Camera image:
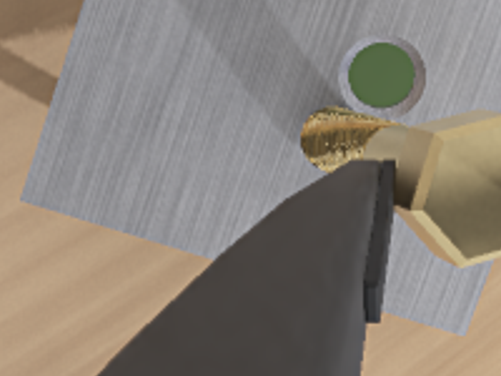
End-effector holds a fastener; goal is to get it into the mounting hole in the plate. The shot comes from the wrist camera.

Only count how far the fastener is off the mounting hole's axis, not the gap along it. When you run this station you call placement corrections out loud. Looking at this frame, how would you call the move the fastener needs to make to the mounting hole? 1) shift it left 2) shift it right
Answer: 2

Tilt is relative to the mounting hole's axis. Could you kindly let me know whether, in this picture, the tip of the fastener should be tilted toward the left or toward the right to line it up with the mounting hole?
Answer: The tip should be tilted toward the right.

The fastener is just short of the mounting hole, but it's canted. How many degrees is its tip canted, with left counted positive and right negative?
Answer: +14°

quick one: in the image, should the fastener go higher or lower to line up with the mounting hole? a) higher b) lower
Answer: a

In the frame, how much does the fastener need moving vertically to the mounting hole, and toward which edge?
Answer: 9.0 mm, toward the top edge

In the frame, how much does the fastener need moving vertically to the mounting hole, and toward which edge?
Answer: 9.0 mm, toward the top edge

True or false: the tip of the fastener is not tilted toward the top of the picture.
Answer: True

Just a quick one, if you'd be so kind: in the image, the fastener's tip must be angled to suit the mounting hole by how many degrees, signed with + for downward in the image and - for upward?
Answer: -6°
